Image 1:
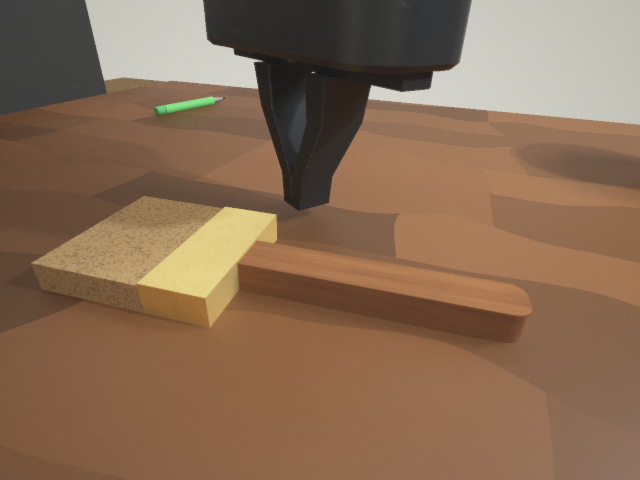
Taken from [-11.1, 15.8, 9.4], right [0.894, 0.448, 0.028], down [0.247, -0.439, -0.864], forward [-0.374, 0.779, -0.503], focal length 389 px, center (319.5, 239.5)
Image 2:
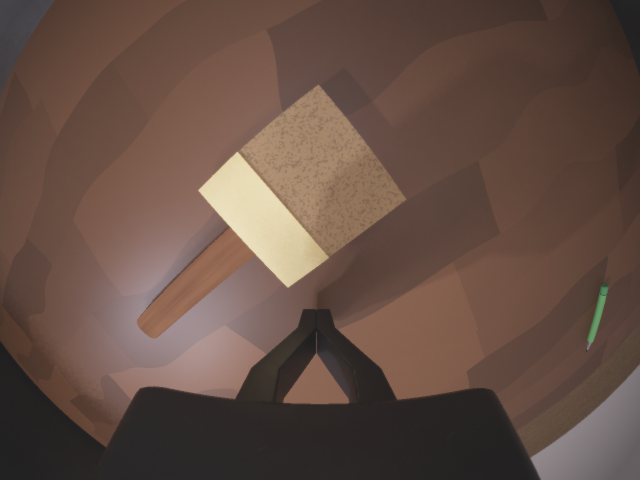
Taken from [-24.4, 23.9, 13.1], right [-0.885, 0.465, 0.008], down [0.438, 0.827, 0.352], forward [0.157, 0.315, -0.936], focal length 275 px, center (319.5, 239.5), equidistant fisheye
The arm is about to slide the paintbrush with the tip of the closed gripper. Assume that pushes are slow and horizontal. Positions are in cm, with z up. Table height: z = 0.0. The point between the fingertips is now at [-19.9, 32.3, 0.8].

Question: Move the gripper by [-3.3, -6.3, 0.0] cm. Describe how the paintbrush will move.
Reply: It slides, and turns counterclockwise by about 20° (seen from above).
